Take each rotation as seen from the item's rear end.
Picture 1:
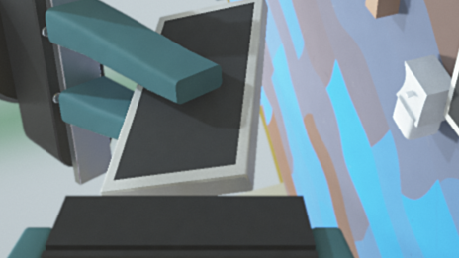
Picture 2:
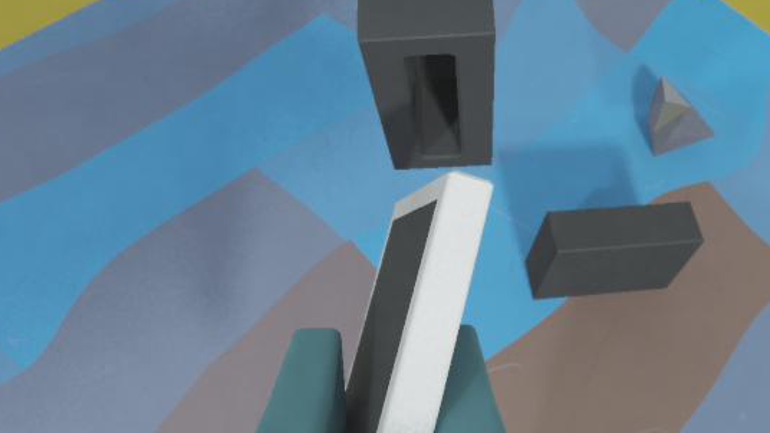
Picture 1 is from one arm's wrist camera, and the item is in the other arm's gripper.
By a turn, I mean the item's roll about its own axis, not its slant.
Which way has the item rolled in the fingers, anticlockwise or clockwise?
Clockwise

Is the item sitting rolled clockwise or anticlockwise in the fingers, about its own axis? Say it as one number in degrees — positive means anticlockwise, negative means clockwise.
-13
